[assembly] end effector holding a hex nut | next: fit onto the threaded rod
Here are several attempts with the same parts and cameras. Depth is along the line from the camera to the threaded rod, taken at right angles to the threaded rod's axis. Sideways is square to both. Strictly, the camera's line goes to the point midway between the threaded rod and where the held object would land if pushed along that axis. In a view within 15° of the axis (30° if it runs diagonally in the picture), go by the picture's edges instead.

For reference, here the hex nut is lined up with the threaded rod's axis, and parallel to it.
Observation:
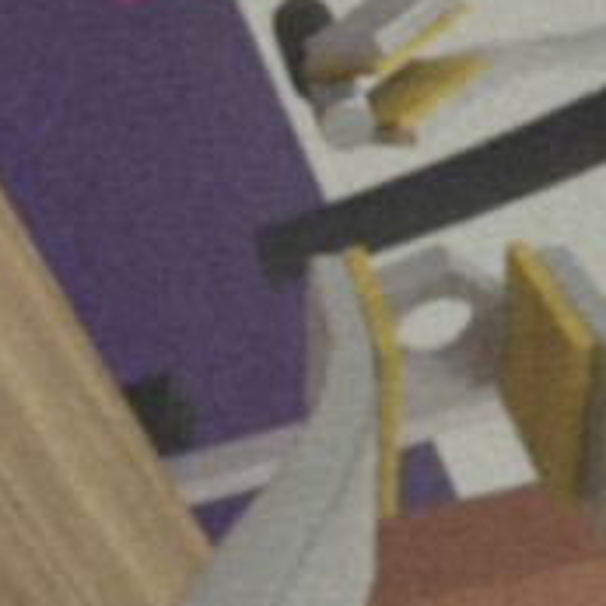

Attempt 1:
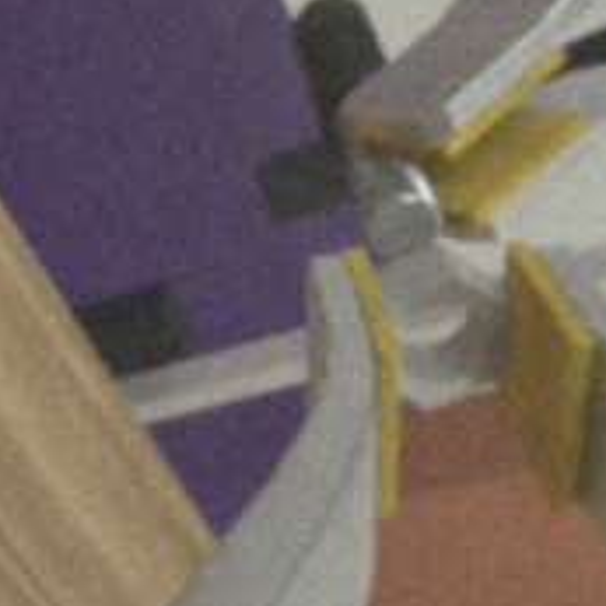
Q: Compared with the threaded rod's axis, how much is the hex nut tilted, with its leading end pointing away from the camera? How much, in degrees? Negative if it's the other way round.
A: 0.0
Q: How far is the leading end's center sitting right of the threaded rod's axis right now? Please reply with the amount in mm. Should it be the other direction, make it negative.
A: -0.9

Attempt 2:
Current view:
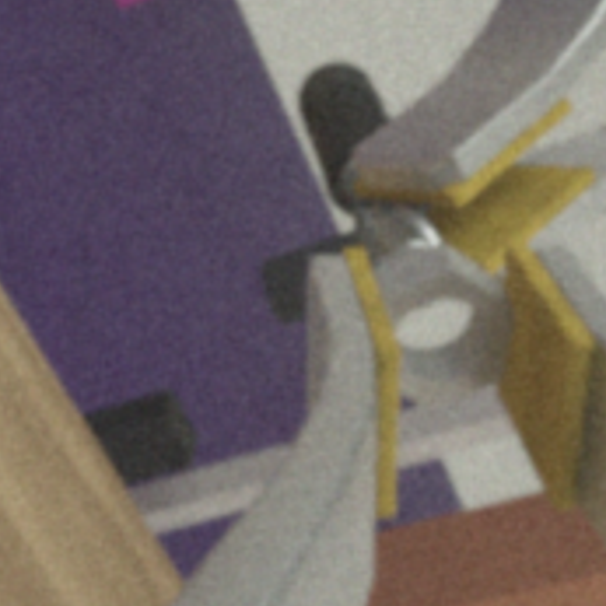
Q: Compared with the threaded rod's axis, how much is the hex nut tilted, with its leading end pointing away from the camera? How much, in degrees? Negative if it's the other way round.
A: 0.2
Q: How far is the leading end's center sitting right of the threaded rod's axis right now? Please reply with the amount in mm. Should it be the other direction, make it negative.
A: -0.1

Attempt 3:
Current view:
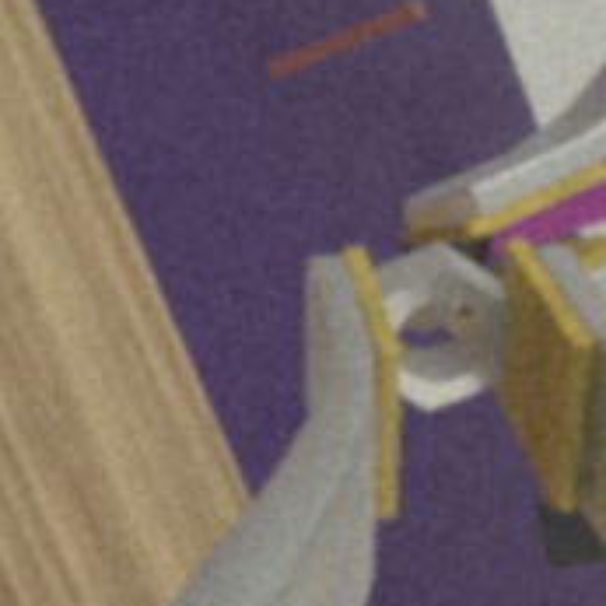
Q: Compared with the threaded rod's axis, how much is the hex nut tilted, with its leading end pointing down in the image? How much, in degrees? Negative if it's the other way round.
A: -12.4
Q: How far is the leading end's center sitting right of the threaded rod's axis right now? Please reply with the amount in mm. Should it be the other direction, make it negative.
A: 1.8

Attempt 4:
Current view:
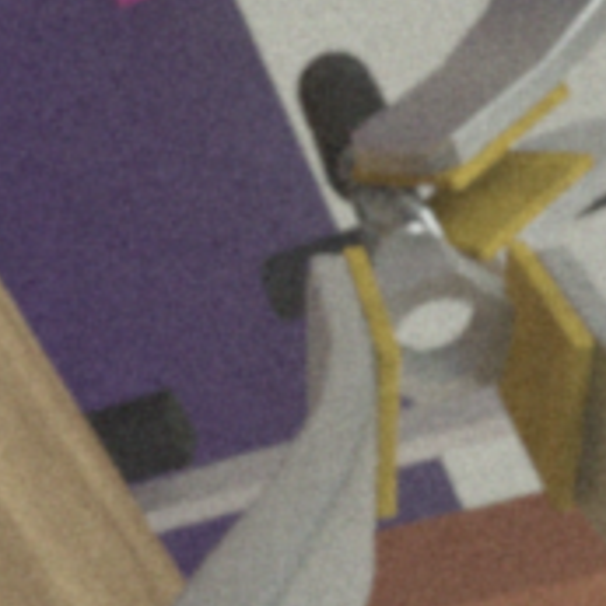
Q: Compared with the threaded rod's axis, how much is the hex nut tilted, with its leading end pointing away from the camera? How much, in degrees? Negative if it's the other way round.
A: 0.0
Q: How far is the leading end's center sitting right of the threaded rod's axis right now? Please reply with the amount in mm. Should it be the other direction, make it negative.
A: -0.6

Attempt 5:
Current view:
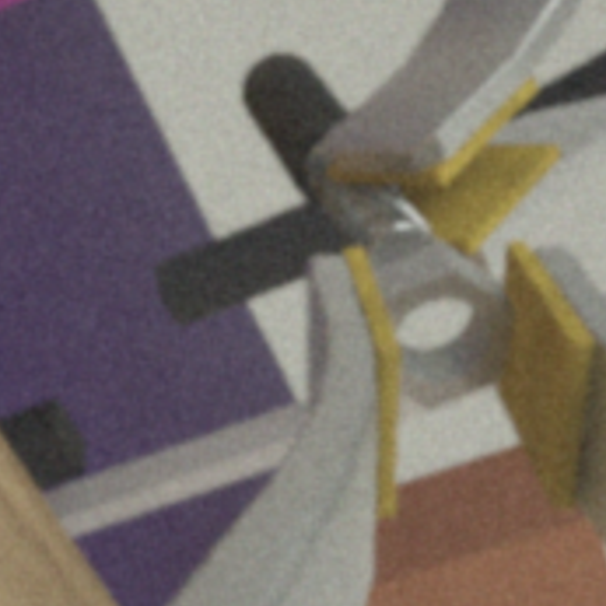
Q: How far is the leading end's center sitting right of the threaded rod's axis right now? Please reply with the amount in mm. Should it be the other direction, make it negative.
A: -1.1

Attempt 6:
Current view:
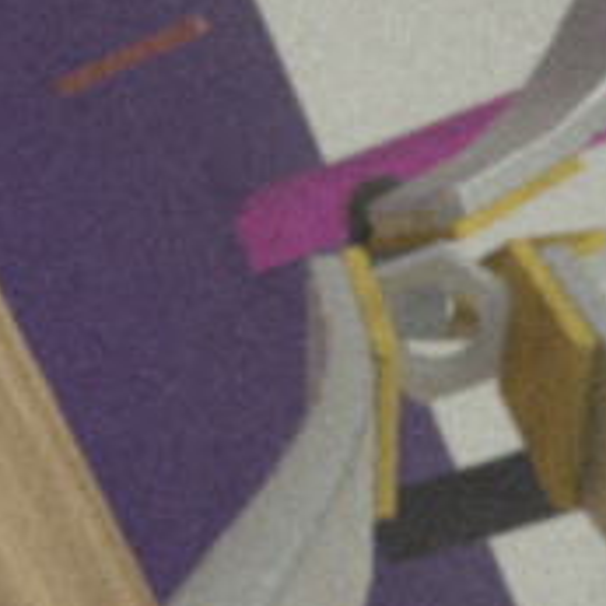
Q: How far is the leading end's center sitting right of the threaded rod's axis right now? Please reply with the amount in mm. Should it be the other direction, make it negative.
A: 1.4

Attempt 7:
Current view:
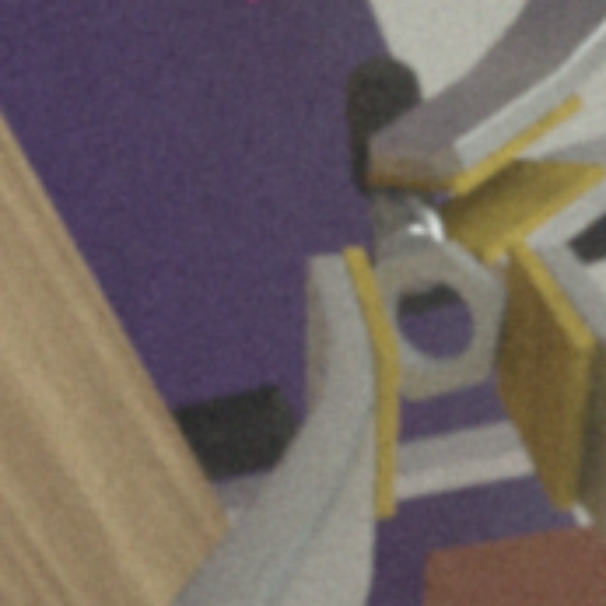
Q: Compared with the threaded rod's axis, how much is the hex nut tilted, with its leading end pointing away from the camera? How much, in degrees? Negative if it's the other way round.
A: 21.5
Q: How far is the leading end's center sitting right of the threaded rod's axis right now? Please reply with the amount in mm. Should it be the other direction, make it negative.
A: 1.7
